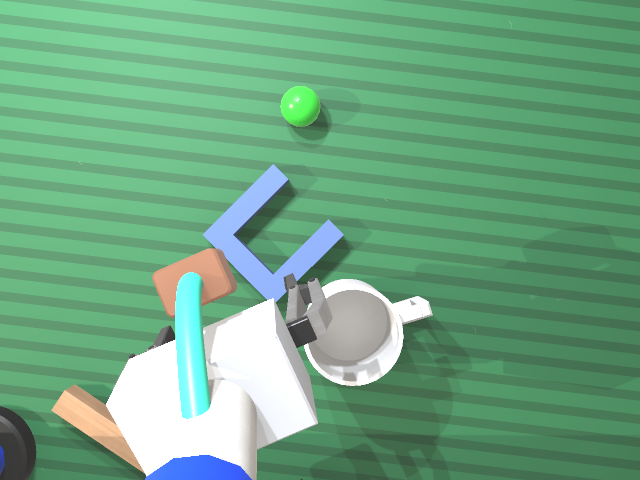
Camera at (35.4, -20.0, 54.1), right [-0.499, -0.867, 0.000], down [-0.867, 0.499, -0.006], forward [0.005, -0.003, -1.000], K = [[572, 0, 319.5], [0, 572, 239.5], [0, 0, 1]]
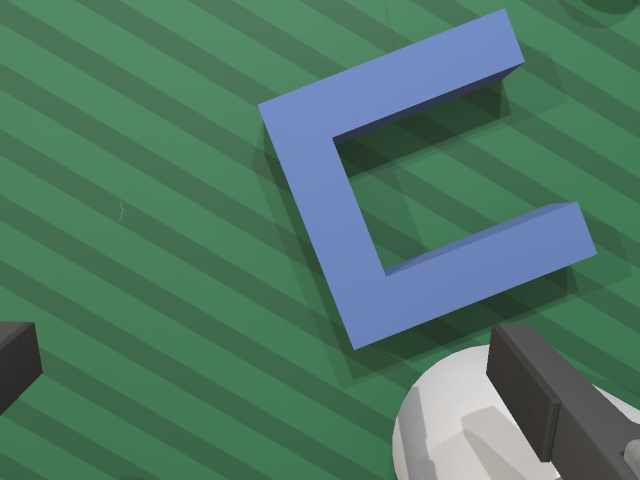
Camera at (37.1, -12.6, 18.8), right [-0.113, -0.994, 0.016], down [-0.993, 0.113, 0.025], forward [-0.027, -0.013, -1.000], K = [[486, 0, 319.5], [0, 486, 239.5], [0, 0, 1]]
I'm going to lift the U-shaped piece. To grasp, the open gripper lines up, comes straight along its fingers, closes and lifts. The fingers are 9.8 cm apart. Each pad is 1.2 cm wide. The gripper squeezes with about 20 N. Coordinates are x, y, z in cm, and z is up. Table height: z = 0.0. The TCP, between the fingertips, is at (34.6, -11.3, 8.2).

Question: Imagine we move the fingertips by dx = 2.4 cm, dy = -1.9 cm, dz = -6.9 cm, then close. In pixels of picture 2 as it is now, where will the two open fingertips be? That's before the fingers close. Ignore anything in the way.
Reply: (191, 227) and (462, 229)

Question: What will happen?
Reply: A finger hits the U-shaped piece on the way in.

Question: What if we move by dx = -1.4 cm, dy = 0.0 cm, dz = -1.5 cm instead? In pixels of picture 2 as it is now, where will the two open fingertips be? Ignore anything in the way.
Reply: (80, 387) and (472, 388)

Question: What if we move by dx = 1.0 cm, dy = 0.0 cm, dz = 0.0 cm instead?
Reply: (33, 301) and (483, 303)

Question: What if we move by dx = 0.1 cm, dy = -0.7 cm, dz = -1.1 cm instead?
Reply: (95, 329) and (500, 331)
